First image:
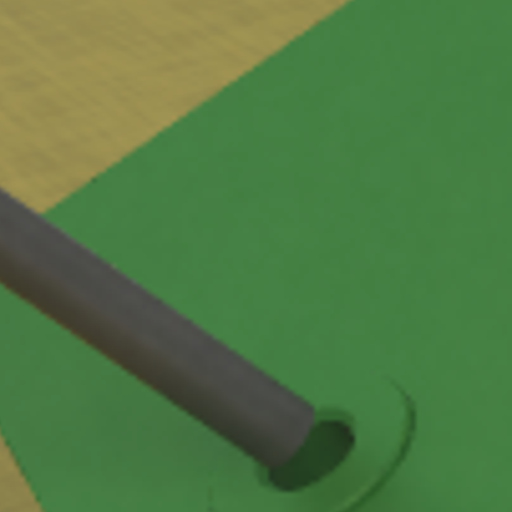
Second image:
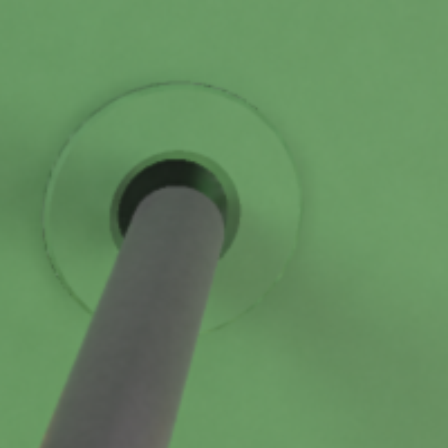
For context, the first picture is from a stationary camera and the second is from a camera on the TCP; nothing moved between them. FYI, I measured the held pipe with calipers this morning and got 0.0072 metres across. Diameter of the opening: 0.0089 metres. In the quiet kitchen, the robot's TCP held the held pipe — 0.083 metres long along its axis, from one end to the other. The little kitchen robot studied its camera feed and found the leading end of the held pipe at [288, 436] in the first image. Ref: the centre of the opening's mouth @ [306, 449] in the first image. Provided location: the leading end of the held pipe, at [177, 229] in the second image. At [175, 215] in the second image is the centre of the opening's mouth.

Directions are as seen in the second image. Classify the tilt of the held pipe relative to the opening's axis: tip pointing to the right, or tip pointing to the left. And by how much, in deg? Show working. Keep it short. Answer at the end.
Tip at [177, 229]
30 mm back along its center line: [118, 409]
If it were straight, that would be at [286, 349]
The difference has a component of 158.0 px to the left
At about 16.26 px/mm, that's 158.0 / 16.26 = 9.7 mm
Its back end leans asin(9.7 / 30) = 19° that way, so its tip points to the right
So: right, 19°
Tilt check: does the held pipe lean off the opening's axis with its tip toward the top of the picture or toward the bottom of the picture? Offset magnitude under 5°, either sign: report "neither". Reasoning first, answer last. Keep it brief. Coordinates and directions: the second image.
Tip at [177, 229]
30 mm back along its center line: [118, 409]
If it were straight, that would be at [286, 349]
The difference has a component of 66.5 px toward the bottom of the picture
At about 15.62 px/mm, that's 66.5 / 15.62 = 4.3 mm
Its back end leans asin(4.3 / 30) = 8° that way, so its tip points toward the top of the picture
So: up
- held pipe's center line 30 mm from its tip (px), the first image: [31, 257]
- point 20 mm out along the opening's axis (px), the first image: [197, 297]
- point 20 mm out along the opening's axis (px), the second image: [239, 284]
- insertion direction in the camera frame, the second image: [-0.07, -0.27, 0.96]
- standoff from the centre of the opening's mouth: 2.4 mm
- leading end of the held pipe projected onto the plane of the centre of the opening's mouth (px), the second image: [171, 222]
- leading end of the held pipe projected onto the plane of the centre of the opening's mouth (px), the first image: [301, 453]
